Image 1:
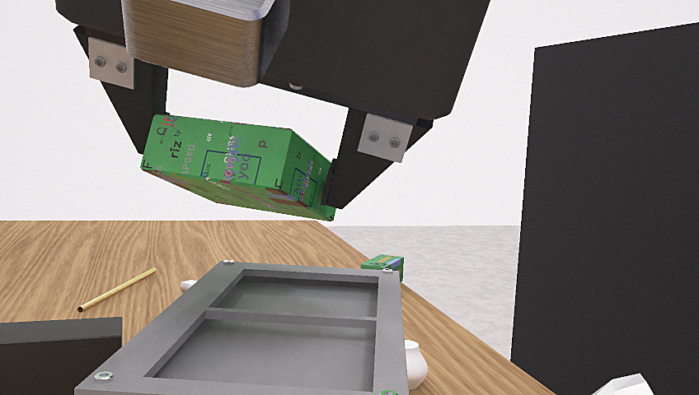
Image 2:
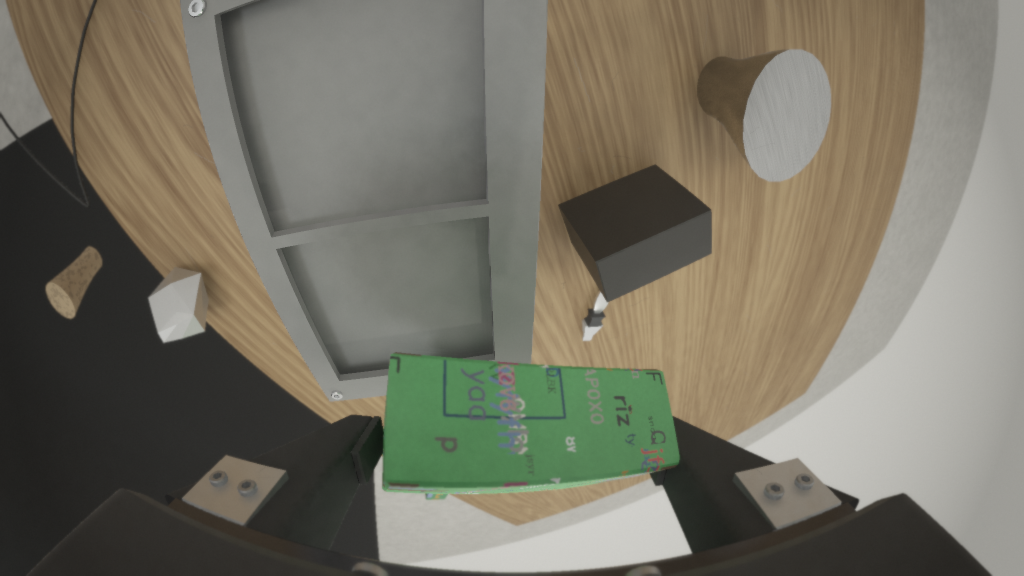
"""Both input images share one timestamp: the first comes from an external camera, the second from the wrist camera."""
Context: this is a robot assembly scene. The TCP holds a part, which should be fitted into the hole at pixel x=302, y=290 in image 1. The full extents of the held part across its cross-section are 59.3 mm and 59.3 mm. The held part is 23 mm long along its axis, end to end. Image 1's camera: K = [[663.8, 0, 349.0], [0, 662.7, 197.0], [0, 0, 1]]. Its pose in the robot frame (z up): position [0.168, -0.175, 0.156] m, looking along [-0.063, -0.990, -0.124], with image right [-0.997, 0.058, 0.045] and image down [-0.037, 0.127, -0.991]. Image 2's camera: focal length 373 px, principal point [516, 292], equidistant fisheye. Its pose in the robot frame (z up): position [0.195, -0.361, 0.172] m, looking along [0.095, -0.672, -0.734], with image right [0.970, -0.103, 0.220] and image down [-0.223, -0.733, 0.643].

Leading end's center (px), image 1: [242, 197]
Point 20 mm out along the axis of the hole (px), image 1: [304, 242]
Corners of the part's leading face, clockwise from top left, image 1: [142, 170], [277, 190], [330, 221], [216, 203]
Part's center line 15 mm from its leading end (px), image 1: [250, 162]
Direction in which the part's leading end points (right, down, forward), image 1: [-0.20, 0.96, -0.17]
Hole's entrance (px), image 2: [397, 313]
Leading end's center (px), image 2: [500, 402]
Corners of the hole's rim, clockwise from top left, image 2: [275, 249], [488, 216], [495, 359], [339, 381]
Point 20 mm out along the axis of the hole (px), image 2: [397, 362]
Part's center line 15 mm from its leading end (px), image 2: [504, 459]
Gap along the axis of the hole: 36.4 mm
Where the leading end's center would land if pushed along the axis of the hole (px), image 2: [479, 309]
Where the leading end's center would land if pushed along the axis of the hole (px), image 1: [240, 284]

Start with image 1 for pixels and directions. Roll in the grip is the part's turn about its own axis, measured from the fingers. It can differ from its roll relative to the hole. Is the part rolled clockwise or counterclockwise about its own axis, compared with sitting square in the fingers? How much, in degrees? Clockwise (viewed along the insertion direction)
Clockwise, 20°

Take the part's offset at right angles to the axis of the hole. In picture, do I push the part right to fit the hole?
Yes

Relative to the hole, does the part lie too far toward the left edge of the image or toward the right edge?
It lies too far toward the left edge.

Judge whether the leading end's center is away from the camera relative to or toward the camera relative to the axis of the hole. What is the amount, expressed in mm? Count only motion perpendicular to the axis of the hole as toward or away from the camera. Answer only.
Away, 7.5 mm

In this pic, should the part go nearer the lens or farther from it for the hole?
Nearer

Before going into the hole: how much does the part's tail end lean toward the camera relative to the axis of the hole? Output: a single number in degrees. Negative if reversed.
-16

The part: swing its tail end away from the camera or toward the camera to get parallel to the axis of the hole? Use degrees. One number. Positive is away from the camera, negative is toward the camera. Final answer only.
-16

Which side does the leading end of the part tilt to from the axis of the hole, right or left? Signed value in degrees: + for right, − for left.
-11

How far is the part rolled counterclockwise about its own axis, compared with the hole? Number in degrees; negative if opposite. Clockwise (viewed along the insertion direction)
-17

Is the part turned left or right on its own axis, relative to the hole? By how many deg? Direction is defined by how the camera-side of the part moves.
Left, 17°
